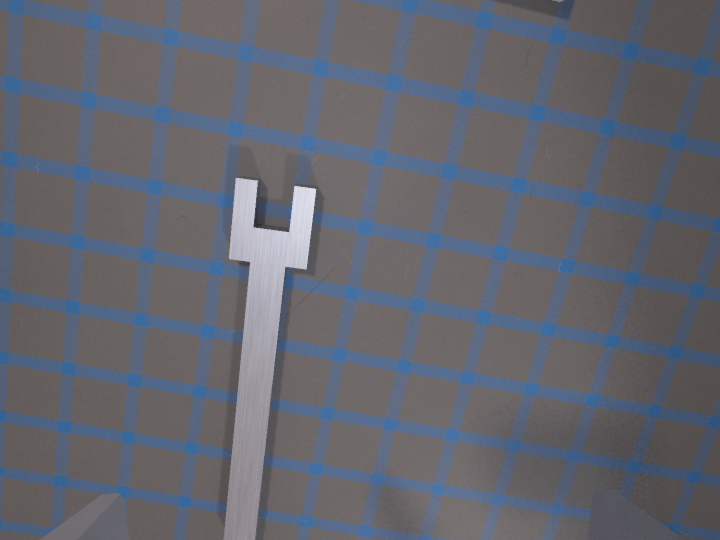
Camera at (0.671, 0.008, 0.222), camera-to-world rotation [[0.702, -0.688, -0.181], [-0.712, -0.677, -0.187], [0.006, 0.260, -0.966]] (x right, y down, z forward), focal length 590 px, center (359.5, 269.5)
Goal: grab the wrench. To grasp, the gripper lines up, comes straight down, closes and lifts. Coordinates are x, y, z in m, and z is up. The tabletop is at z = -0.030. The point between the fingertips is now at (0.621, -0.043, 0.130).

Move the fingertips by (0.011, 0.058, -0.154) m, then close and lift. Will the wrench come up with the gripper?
No
